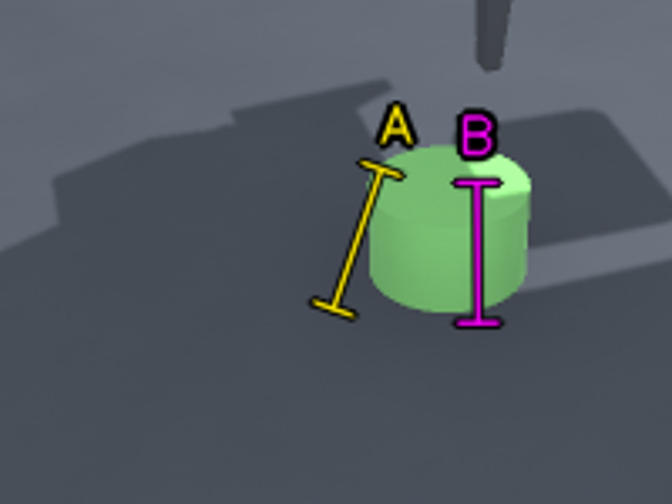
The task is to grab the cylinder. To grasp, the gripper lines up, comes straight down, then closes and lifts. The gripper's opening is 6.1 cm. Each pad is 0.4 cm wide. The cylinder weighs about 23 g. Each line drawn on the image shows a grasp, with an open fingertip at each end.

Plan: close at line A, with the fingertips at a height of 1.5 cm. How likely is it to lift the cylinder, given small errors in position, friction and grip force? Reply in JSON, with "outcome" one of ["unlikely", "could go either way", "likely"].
{"outcome": "unlikely"}
